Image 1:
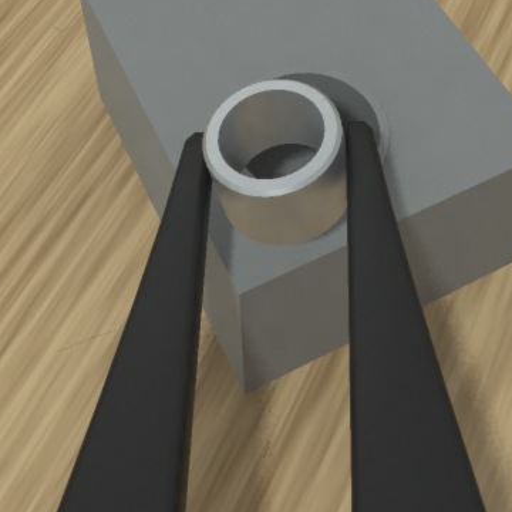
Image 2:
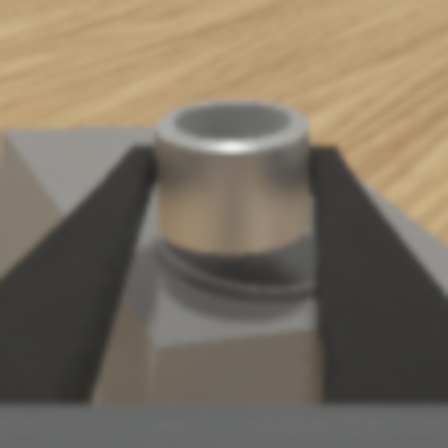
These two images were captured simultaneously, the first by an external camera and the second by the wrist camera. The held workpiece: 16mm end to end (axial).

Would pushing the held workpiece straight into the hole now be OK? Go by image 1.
No. Swing the held workpiece's back end 10° right, pivoting on its leading end. Shift the held workpiece 3 mm right and 21 mm away from the camera. Then guide it straight in.
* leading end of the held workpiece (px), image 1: (286, 185)
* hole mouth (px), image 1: (306, 131)
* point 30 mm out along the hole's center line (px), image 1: (310, 34)
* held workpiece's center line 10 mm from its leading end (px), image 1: (277, 154)
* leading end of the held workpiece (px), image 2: (233, 221)
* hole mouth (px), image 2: (247, 246)
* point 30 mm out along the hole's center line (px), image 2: (275, 81)
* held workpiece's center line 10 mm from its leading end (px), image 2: (233, 159)
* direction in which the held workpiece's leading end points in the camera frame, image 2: [0.00, 0.98, 0.18]
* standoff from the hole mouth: 13 mm
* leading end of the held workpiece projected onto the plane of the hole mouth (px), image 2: (220, 298)
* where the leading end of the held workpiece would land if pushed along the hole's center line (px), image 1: (286, 223)
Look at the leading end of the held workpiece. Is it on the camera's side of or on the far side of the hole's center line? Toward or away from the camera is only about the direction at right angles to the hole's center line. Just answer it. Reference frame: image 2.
camera's side
